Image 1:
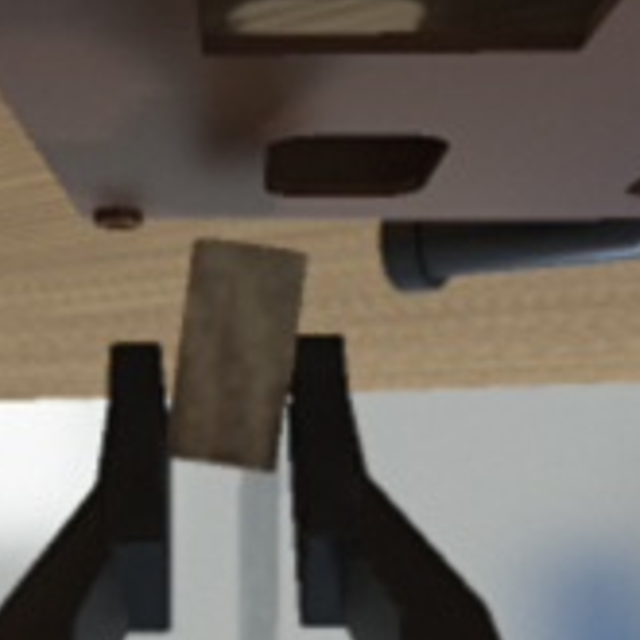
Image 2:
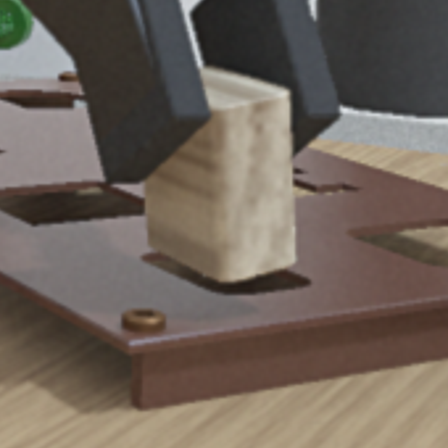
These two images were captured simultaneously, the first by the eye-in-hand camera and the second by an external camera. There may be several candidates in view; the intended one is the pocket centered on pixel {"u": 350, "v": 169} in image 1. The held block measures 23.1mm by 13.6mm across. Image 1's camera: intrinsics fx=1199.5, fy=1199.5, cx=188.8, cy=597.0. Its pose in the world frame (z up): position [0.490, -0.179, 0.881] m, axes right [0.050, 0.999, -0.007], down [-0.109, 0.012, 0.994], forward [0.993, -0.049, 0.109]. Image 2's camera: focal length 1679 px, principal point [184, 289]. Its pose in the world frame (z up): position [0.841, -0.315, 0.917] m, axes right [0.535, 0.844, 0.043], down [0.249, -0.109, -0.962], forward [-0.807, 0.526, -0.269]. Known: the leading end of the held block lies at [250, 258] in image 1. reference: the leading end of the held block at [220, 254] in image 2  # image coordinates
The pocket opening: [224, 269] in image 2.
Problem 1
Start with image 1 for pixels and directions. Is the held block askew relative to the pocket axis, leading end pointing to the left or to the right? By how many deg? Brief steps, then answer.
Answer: Leading end at [250, 258]
20 mm back along its center line: [226, 420]
If it were straight, that would be at [248, 422]
The difference has a component of 21.7 px to the left
At about 7.95 px/mm, that's 21.7 / 7.95 = 2.7 mm
Its tail end leans asin(2.7 / 20) = 8° that way, so its leading end points to the right
So: right, 8°

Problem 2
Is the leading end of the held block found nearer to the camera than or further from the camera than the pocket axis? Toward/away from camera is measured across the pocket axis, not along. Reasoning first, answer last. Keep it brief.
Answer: Image 1: leading end at [250, 258], pocket at [350, 169]
Image 2: leading end at [220, 254], pocket at [224, 269]
Let g be the gap along the axis, d the offset away from image 1's camera, and s the offset to the right in image 1
s ≈ -11.5 mm
In image 1 it looks 10.1 mm out along the axis: 0.97 g + 0.23 d + 0.01 s = 10.1
In image 2 it looks -0.7 mm across the axis (right is positive): 0.59 d + 0.8 s = -0.7
Solving: g = 7.1 mm, d = 14.4 mm
So: further

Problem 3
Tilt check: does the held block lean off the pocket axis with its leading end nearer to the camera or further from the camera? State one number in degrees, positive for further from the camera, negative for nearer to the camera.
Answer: -1

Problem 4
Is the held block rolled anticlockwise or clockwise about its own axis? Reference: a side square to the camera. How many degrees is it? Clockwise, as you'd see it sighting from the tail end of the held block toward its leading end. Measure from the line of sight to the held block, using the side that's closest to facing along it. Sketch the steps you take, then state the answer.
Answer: Across its leading end, its midline runs from [195, 251] to [304, 266]
Square to the camera, that would run from [195, 251] to [304, 266]
So it's rolled about 0°
So: 0°

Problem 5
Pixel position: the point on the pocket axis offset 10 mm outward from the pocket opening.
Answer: [348, 262]

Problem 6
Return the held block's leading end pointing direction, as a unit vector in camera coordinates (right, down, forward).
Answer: [0.14, -0.98, -0.13]

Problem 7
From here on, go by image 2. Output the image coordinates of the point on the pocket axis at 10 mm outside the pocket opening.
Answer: [227, 208]

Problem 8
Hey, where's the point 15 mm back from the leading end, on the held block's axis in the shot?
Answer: [214, 156]

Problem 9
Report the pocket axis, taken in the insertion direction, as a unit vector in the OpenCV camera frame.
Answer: [-0.04, 0.96, 0.27]

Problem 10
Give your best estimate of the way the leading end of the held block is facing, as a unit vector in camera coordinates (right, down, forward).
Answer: [0.06, 0.93, 0.35]

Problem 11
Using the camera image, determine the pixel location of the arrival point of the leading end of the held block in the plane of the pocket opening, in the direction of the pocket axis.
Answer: [218, 300]

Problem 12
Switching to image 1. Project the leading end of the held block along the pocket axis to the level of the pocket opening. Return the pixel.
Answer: [250, 199]

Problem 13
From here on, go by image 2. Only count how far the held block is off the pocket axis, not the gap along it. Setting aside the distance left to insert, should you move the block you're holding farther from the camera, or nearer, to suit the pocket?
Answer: Farther

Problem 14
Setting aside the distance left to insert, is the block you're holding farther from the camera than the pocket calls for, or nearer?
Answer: Nearer

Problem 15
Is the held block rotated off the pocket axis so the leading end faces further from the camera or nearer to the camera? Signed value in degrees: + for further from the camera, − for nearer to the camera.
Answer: +5

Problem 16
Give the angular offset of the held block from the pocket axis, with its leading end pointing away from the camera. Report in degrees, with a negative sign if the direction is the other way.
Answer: +5

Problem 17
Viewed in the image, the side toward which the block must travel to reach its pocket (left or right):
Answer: Right

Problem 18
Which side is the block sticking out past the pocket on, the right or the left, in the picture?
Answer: left
